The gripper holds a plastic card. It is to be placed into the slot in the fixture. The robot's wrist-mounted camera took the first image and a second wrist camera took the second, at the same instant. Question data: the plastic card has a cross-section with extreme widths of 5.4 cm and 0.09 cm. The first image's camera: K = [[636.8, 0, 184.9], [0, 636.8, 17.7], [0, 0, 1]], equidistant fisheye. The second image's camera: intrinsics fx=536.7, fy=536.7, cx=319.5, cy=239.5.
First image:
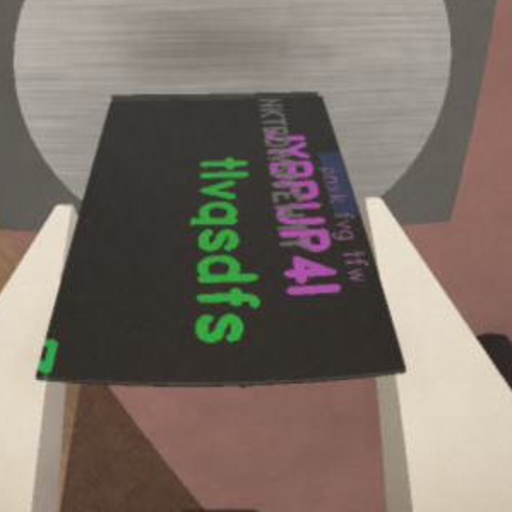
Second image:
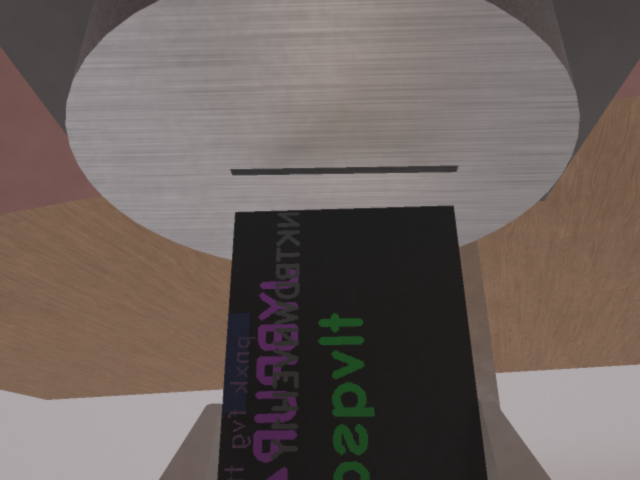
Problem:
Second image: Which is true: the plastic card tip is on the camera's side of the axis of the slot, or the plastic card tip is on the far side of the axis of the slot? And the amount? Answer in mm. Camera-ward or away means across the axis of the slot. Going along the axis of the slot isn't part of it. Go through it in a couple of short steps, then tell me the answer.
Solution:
The second image: tip at (343, 209), slot at (343, 170)
The first image: tip at (216, 100), slot at (215, 98)
Let g be the gap along the axis, d the offset away from the second image's camera, and s the offset to the right in the second image
s ≈ -0.2 mm
In the second image it looks 9.4 mm out along the axis: 0.83 g + 0.55 d = 9.4
In the first image it looks 0.6 mm out along the axis: 0.5 g - 0.86 d - 0.02 s = 0.6
Solving: g = 8.5 mm, d = 4.3 mm
Final answer: 4.3 mm to the far side
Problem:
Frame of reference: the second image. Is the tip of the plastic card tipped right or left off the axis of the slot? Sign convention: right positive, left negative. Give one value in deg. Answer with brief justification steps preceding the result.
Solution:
Tip at (343, 209)
50 mm back along its center line: (349, 420)
If it were straight, that would be at (346, 420)
The difference has a component of 2.5 px right
At about 4.81 px/mm, that's 2.5 / 4.81 = 0.5 mm
Its tail end leans asin(0.5 / 50) = 1° that way, so its tip points left
Final answer: -1
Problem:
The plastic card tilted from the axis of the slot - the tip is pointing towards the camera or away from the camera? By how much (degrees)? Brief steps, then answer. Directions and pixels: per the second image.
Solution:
Tip at (343, 209)
50 mm back along its center line: (349, 420)
If it were straight, that would be at (346, 420)
The difference has a component of 1.0 px away from the camera
At about 0.66 px/mm, that's 1.0 / 0.66 = 1.5 mm
Its tail end leans asin(1.5 / 50) = 2° that way, so its tip points towards the camera
Final answer: 2° towards
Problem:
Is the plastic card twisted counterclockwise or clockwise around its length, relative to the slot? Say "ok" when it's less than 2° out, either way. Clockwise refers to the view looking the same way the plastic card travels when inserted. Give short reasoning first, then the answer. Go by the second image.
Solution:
Across its tip, its midline runs from (240, 212) to (447, 205)
Matched to the slot, that would run from (240, 211) to (447, 206)
So it's rolled about 1° counterclockwise
Final answer: ok
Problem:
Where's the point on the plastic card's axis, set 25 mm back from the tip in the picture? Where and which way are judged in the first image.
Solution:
(217, 155)
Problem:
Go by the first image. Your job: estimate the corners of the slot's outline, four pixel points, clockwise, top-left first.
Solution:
(110, 94), (319, 91), (318, 100), (111, 104)
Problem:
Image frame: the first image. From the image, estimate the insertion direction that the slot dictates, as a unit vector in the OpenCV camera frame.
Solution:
[0.02, -0.39, 0.92]
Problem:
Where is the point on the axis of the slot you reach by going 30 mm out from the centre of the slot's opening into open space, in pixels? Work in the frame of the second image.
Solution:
(345, 283)
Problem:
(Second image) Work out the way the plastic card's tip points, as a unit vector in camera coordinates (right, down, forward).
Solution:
[-0.01, -0.91, 0.41]
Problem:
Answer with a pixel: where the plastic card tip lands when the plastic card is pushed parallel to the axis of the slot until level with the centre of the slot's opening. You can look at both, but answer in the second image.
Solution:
(342, 179)
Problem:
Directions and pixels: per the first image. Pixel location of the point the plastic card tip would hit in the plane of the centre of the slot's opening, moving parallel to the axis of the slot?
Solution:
(215, 84)
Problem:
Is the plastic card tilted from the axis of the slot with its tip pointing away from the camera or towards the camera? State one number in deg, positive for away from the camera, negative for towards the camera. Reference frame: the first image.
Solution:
+2
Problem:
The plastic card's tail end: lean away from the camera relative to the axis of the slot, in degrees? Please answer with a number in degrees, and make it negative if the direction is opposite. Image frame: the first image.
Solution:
-2
